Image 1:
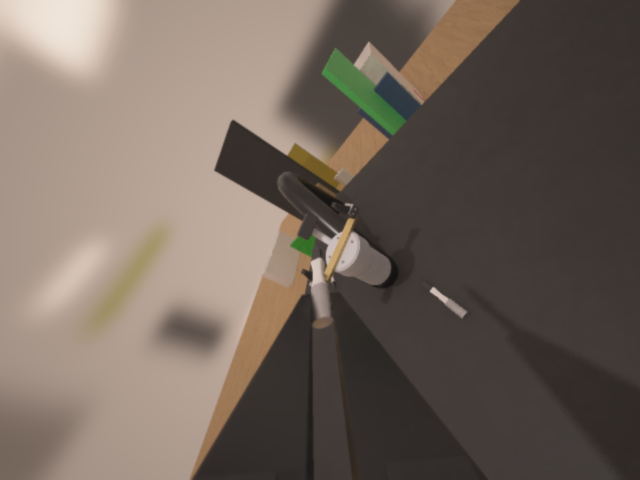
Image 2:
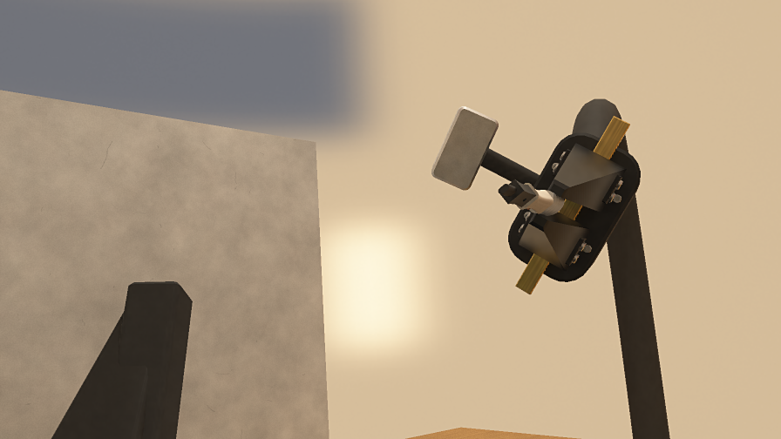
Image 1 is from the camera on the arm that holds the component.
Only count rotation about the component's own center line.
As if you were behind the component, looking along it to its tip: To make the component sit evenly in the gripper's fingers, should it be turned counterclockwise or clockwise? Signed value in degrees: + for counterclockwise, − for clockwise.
-21.4

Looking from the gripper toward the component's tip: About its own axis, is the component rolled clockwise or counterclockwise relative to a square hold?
counterclockwise

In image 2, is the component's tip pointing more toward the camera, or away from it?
toward
